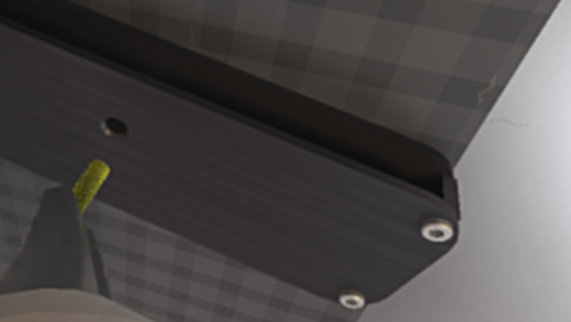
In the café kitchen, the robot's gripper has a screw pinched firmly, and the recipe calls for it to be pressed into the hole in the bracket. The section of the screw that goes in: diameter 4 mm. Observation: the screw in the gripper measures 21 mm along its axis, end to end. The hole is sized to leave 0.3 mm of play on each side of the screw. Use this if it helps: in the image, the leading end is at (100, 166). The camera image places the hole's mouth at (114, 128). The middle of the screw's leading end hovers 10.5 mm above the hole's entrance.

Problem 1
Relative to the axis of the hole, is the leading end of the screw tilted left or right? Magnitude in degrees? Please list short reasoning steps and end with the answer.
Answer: Leading end at (100, 166)
10 mm back along its center line: (74, 206)
If it were straight, that would be at (80, 207)
The difference has a component of 5.6 px left
At about 5.55 px/mm, that's 5.6 / 5.55 = 1.0 mm
Its back end leans asin(1.0 / 10) = 6° that way, so its leading end points right
Answer: 6° right
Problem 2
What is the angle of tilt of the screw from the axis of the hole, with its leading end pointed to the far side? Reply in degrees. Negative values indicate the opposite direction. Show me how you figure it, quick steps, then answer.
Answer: Leading end at (100, 166)
10 mm back along its center line: (74, 206)
If it were straight, that would be at (80, 207)
The difference has a component of 2.6 px to the far side
At about 2.95 px/mm, that's 2.6 / 2.95 = 0.9 mm
Its back end leans asin(0.9 / 10) = 5° that way, so its leading end points to the near side
Answer: -5
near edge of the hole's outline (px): (117, 121)
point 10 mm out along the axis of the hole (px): (96, 163)
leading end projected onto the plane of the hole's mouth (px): (119, 129)
